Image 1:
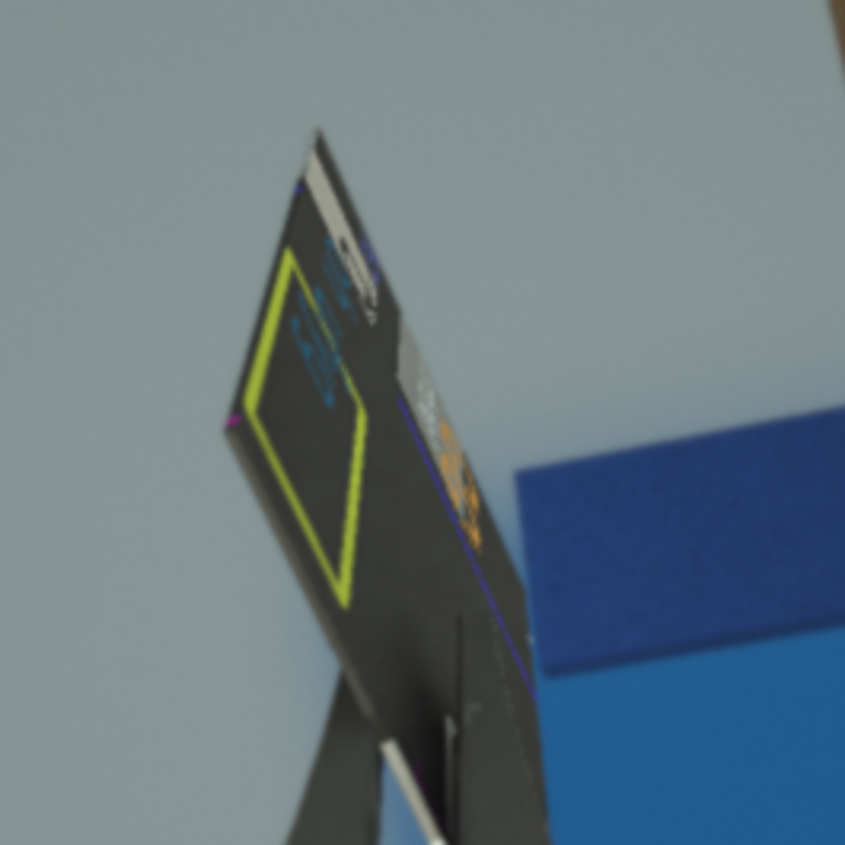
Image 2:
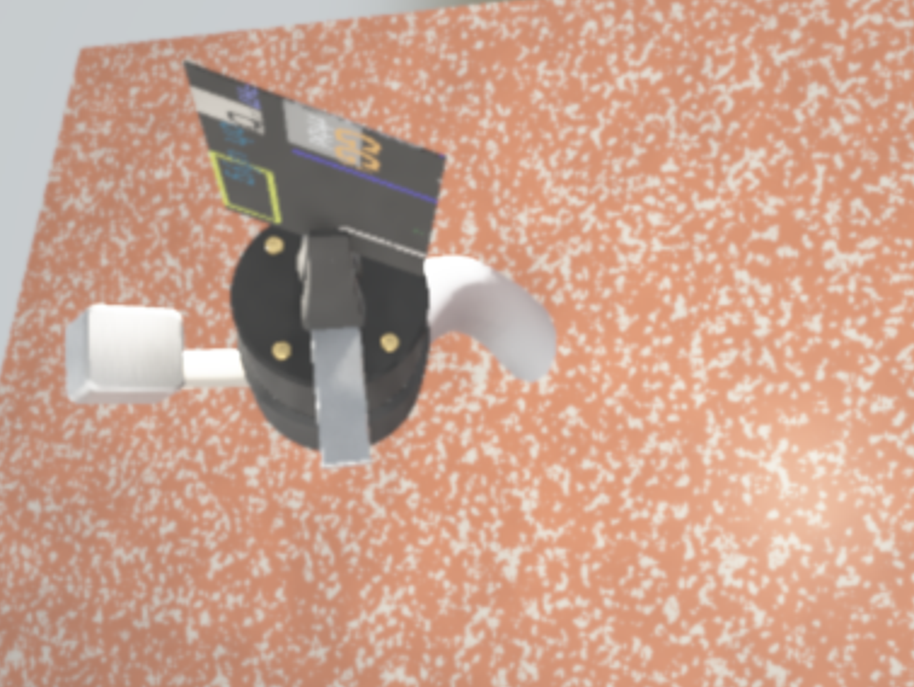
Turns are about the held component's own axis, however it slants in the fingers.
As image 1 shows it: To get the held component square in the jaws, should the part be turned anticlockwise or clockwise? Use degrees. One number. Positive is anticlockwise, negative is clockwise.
-24
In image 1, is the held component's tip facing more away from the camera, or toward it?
away
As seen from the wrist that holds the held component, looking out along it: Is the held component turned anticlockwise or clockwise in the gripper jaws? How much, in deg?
anticlockwise, 24 deg
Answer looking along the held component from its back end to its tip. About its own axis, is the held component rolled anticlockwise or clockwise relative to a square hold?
anticlockwise
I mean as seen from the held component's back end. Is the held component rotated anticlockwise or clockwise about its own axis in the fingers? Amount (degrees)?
anticlockwise, 24 deg
